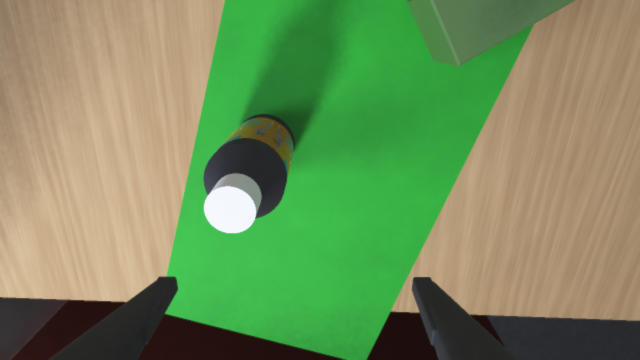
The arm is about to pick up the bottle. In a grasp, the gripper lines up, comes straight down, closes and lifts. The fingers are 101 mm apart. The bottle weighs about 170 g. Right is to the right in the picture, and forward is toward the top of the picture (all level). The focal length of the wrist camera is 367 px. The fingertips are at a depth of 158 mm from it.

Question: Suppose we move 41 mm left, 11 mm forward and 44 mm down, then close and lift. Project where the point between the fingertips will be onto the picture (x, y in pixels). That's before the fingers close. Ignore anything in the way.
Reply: (223, 213)

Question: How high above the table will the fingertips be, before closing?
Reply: 137 mm

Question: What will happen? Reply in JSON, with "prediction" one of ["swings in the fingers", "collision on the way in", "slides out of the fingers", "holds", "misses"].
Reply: {"prediction": "misses"}

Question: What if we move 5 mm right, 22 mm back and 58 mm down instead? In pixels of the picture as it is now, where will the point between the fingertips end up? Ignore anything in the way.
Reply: (311, 252)

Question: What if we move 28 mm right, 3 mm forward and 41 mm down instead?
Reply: (352, 229)
